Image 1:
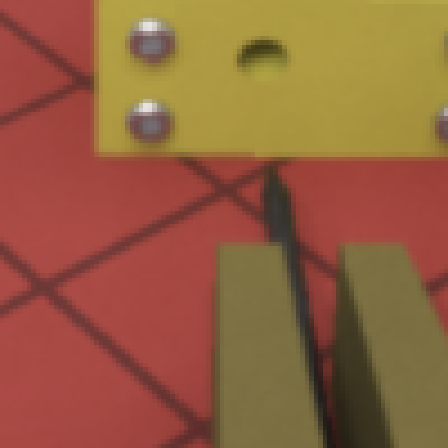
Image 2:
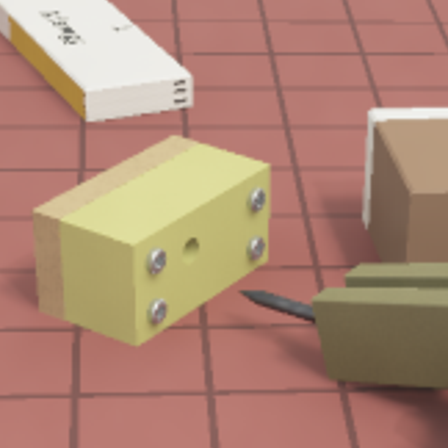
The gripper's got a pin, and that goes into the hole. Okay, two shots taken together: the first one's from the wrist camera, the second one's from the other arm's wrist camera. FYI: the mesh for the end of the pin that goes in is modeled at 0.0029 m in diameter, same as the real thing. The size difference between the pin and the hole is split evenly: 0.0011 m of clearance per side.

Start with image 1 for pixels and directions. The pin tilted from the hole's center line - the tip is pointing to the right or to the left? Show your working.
Tip at (270, 166)
10 mm back along its center line: (282, 233)
If it were straight, that would be at (277, 233)
The difference has a component of 4.4 px to the right
At about 10.62 px/mm, that's 4.4 / 10.62 = 0.4 mm
Its rear end leans asin(0.4 / 10) = 2° that way, so its tip points to the left
So: Left
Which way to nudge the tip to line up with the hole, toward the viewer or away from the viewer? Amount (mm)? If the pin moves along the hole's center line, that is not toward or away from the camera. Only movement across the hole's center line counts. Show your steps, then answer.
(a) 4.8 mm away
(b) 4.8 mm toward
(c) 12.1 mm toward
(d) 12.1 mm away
Image 1: tip at (270, 166), hole at (263, 59)
Image 2: tip at (239, 291), hole at (190, 251)
Let g be the gap along the axis, d the offset away from image 1's camera, and s the offset to the right in image 1
s ≈ -0.5 mm
In image 1 it looks 10.4 mm out along the axis: 0.6 g + 0.8 d = 10.4
In image 2 it looks 10.7 mm out along the axis: 0.85 g + 0.34 d + 0.4 s = 10.7
Solving: g = 10.9 mm, d = 4.8 mm
So: b
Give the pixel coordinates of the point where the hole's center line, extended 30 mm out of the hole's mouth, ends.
(286, 261)
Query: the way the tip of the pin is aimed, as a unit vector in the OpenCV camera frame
[-0.04, -0.70, 0.71]
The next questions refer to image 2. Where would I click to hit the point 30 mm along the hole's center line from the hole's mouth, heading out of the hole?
(327, 297)
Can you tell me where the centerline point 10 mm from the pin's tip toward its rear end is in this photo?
(285, 305)
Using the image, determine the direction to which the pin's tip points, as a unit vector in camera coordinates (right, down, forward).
[-0.87, -0.32, 0.37]
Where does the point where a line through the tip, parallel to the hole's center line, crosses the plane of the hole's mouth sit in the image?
(191, 274)
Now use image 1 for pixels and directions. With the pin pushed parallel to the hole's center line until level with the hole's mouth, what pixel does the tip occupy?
(262, 98)
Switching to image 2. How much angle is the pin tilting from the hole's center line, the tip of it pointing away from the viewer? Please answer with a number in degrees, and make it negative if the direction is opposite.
-2
